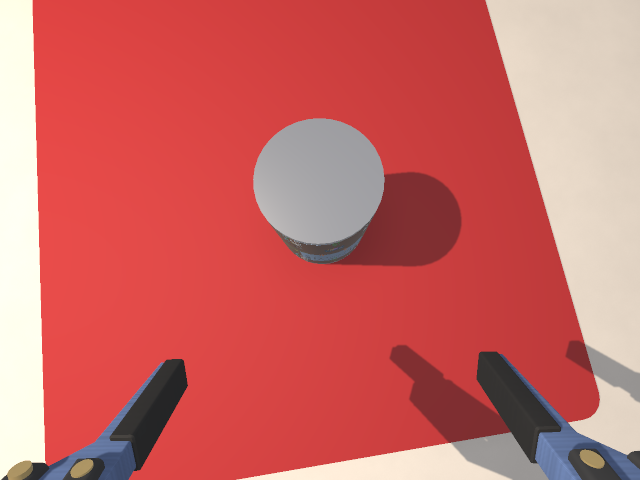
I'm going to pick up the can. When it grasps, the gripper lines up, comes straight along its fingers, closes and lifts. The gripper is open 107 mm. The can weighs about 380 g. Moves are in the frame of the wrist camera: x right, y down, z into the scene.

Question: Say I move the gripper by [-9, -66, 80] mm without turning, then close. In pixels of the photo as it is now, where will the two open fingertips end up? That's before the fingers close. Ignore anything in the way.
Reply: [222, 211] and [401, 205]

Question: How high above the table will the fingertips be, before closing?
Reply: 95 mm

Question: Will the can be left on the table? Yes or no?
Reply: No

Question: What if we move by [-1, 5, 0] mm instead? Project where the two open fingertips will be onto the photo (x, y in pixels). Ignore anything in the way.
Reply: [184, 385] and [474, 378]

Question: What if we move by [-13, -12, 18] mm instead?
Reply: [172, 326] and [425, 320]
